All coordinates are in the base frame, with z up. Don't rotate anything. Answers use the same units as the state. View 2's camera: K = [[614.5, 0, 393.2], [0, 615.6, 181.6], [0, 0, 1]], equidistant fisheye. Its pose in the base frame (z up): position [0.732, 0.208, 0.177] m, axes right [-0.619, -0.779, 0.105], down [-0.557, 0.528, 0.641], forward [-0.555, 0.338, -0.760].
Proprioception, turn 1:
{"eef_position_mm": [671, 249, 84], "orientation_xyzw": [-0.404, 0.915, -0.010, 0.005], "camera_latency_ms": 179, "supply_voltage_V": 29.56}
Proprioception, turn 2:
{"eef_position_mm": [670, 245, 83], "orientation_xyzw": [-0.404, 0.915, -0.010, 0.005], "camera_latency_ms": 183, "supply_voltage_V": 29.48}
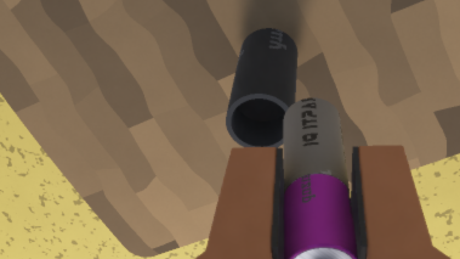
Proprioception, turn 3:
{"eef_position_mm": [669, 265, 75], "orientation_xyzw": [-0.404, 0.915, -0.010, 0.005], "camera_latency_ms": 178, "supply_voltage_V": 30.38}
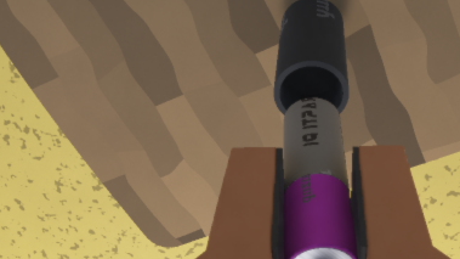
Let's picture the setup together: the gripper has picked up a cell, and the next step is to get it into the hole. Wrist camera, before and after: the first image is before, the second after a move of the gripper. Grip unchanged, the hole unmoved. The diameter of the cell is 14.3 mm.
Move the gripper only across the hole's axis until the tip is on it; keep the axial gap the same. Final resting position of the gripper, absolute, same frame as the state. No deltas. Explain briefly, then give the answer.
Now at [669, 265, 75]
Move by [2, -2, 0]
x: 669 + 2 = 671
y: 265 - 2 = 263
z: 75 + 0 = 75
So: [671, 263, 75]
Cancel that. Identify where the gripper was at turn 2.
[670, 245, 83]
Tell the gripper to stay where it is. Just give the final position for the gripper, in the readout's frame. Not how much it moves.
[669, 265, 75]
